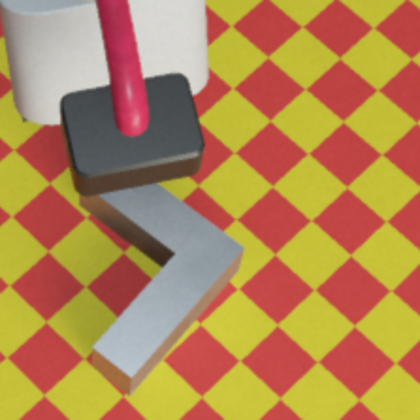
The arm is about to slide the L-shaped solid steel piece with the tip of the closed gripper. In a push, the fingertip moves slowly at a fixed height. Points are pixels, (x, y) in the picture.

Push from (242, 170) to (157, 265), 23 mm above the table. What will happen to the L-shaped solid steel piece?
It slides along with almost no turn.
